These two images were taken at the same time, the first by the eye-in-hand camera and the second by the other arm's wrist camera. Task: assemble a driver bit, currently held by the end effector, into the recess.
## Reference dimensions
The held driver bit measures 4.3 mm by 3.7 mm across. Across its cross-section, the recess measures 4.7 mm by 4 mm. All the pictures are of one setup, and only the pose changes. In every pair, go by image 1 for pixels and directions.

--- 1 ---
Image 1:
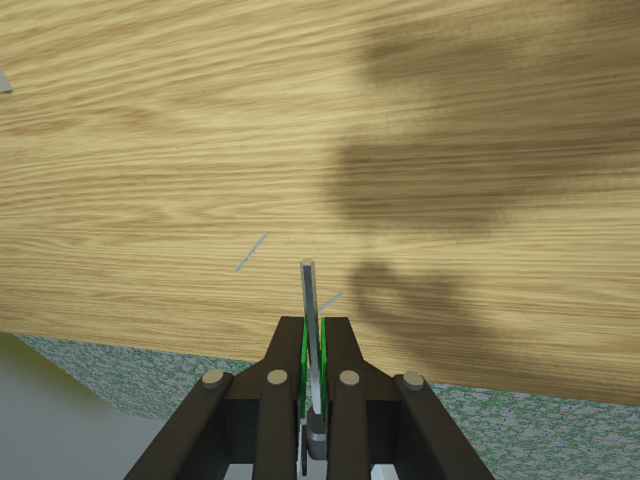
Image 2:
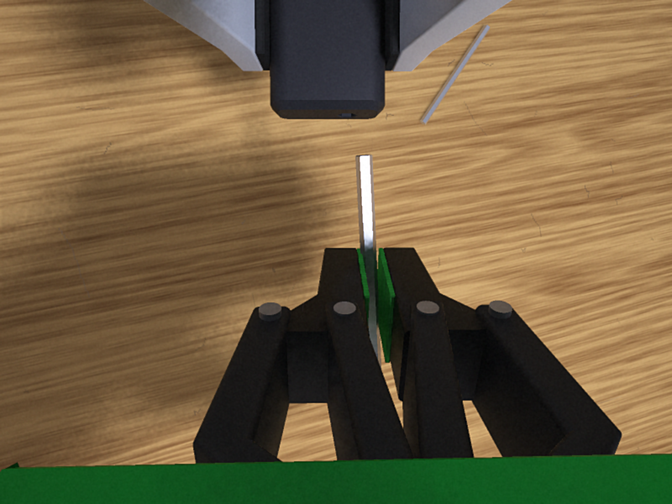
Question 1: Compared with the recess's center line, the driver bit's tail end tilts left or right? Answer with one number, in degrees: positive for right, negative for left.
-5.0

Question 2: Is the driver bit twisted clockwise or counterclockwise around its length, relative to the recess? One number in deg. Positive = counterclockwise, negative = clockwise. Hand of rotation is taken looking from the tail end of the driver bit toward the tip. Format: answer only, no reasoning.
-1.3

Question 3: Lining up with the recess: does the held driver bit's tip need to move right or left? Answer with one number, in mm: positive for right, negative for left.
4.1

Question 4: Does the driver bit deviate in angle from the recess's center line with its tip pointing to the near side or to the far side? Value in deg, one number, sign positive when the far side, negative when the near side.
-11.2
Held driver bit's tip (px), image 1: (318, 409)
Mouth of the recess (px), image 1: (327, 417)
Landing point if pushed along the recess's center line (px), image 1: (318, 418)

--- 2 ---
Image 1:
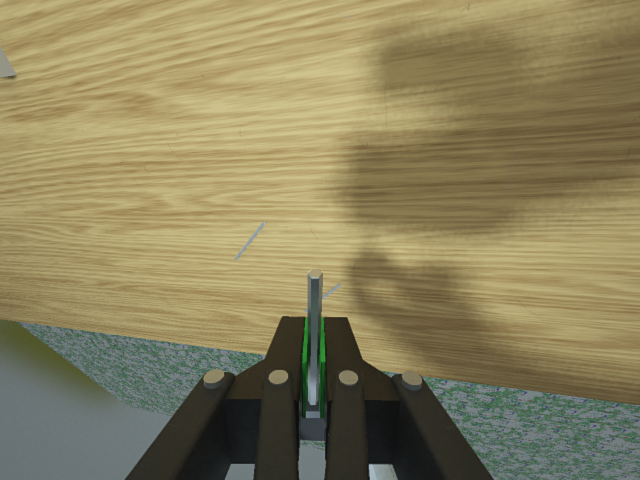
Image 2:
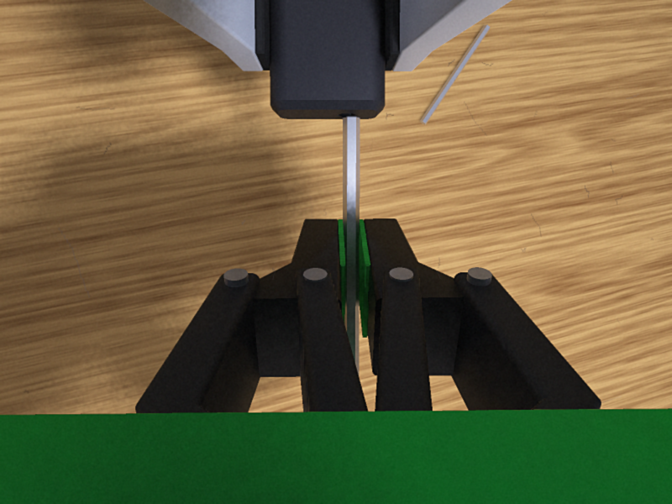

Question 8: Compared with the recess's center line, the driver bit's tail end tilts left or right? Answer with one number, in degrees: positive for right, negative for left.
-0.1

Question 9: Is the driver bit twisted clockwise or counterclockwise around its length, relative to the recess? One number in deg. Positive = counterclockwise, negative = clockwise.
0.0

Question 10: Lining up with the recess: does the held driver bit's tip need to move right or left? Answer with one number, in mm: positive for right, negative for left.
0.9

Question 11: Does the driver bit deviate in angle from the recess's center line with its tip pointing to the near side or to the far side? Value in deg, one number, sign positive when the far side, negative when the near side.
-5.0
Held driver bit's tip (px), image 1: (313, 400)
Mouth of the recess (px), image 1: (315, 395)
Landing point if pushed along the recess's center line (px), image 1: (313, 401)

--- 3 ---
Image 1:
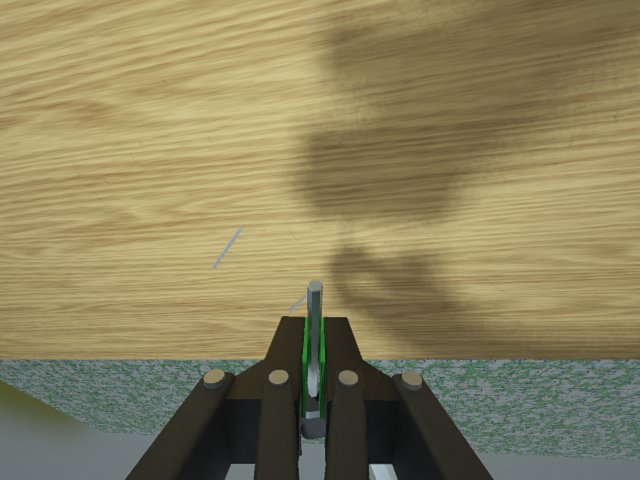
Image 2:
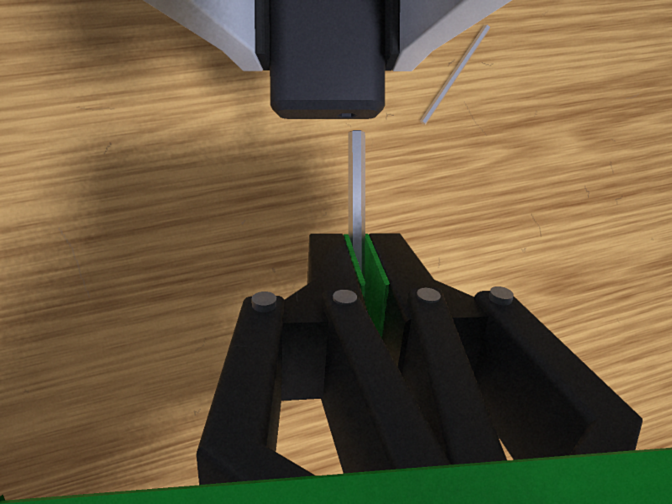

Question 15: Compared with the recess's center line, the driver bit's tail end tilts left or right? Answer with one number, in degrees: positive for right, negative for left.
0.0

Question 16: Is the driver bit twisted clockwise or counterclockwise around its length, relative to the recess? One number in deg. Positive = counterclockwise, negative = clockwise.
0.9

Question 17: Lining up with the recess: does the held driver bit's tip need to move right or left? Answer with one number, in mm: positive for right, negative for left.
2.4

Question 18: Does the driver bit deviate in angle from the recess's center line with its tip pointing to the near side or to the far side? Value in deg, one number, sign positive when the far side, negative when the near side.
0.1
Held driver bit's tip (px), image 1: (313, 392)
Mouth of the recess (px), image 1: (318, 395)
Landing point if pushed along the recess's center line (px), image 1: (313, 395)

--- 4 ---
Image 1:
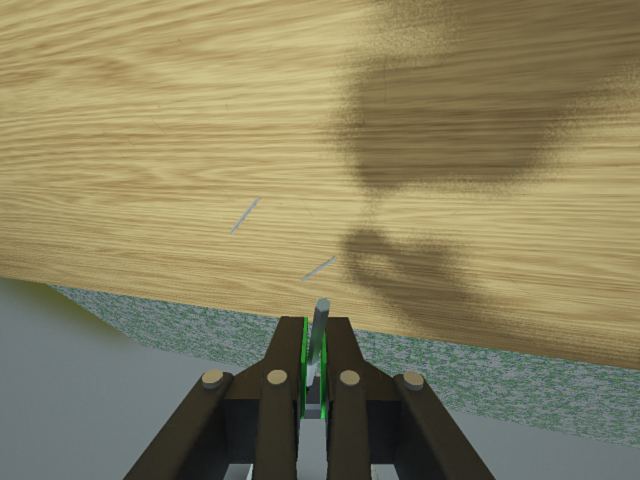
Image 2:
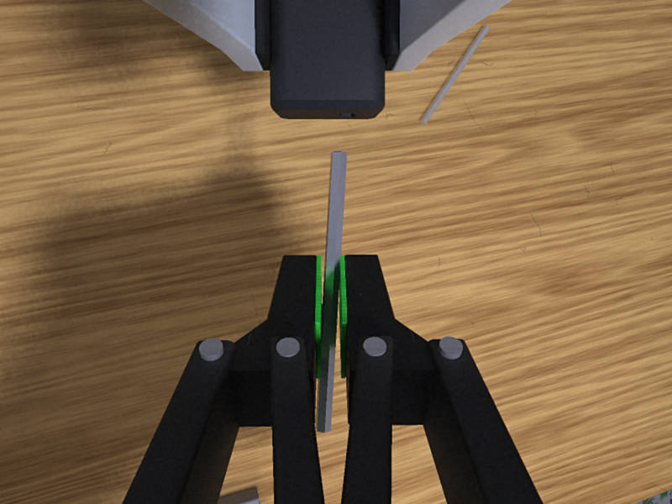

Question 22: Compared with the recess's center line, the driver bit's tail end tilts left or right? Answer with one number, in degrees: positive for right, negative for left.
3.5

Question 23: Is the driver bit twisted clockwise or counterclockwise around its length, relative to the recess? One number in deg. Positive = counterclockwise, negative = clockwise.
17.5

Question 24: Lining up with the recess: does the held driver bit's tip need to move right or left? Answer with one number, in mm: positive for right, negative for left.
-1.9

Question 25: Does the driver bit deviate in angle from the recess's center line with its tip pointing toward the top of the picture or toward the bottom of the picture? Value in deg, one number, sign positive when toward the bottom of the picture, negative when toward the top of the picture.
1.5
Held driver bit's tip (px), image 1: (308, 381)
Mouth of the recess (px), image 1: (304, 388)
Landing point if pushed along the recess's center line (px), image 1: (308, 385)
